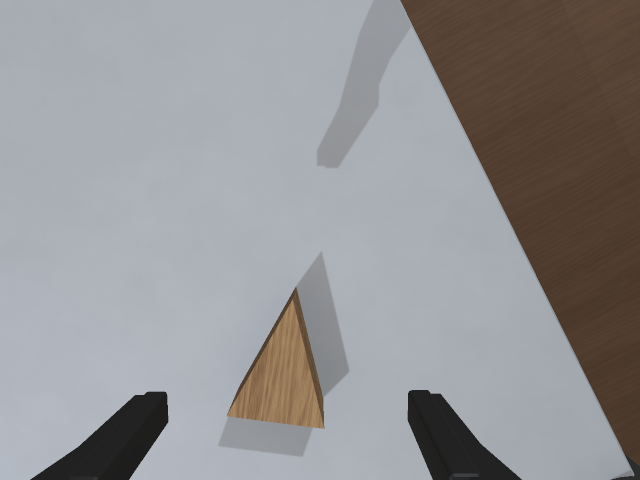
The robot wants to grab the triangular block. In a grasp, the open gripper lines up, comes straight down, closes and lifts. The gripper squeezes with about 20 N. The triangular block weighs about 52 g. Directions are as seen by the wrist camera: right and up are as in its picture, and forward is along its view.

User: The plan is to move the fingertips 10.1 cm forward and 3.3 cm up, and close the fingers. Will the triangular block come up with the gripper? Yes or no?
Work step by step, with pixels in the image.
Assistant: Open fingertips: (238, 279) and (367, 279)
Their height above the table: 1.9 cm
Way in: clear.
Between the pads: nothing. They close 0.5 cm to the side of it.
Answer: No

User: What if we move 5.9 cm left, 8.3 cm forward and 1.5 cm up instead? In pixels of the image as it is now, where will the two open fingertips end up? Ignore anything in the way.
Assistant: (132, 312) and (273, 312)

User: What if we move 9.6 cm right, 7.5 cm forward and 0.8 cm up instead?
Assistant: (395, 328) and (540, 328)

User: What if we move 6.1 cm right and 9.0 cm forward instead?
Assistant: (332, 334) and (467, 334)

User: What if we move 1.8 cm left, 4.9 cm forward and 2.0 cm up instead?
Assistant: (177, 318) and (346, 317)

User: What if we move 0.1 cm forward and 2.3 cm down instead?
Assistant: (169, 472) and (407, 470)

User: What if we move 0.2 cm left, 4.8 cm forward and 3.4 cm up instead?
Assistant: (209, 289) and (379, 289)

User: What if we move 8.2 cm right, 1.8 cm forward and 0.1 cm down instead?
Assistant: (391, 387) and (597, 386)
